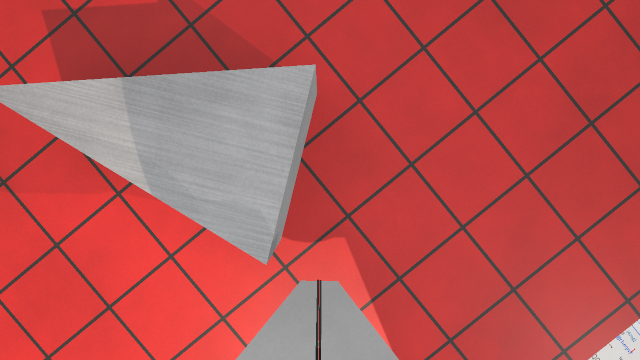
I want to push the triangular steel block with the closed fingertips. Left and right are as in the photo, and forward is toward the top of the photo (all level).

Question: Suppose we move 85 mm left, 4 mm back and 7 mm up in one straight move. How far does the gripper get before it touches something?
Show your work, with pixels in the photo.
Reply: Path of the gripper's tip: (319, 295) to (66, 315)
Height above the table: 34 mm to 41 mm
Nothing is in the way.
Answer: All the way

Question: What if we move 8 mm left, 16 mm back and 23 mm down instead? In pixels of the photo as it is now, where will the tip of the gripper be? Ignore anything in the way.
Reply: (301, 313)

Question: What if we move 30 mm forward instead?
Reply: (319, 210)

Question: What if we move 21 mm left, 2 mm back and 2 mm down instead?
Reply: (259, 299)

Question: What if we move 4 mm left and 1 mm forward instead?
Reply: (308, 294)

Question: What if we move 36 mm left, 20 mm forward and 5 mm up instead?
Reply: (213, 242)

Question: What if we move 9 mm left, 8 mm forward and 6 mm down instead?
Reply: (296, 267)
